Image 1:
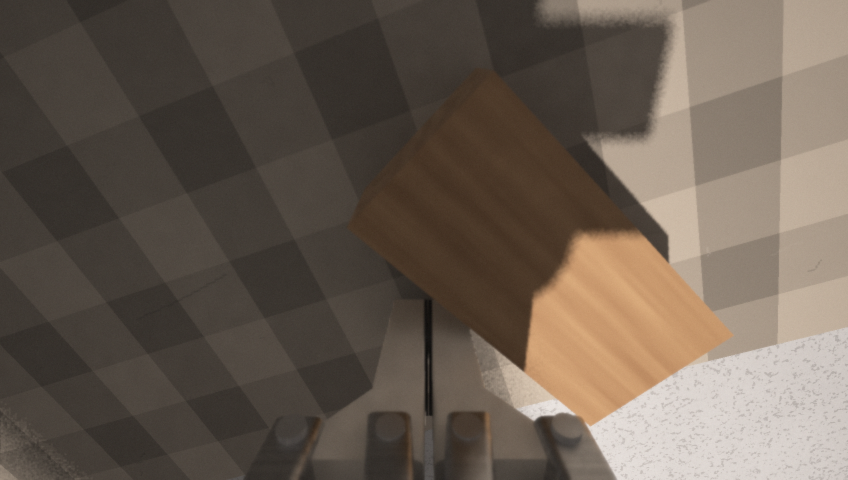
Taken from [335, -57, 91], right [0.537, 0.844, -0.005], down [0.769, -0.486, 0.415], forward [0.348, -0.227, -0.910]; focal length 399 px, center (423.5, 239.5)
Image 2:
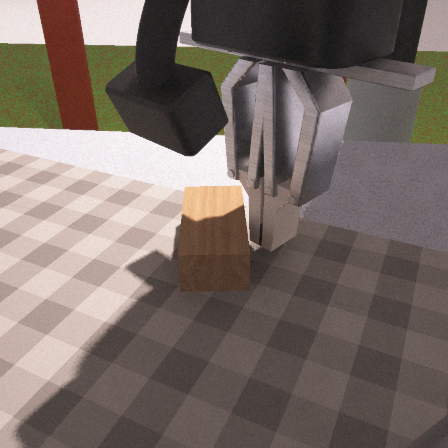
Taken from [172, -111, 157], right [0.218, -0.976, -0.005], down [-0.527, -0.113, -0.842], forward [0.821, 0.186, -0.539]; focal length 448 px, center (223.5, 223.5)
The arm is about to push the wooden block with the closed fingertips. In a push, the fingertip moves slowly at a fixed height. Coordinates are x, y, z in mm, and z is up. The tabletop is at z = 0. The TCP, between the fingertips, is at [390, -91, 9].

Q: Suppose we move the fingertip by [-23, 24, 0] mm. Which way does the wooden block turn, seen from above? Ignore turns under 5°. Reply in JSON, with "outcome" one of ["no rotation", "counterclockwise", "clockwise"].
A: {"outcome": "clockwise"}

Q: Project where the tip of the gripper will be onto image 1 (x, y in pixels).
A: [465, 220]

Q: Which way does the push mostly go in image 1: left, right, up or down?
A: up

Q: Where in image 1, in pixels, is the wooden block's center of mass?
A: [536, 257]

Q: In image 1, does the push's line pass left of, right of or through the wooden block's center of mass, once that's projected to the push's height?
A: Left of it
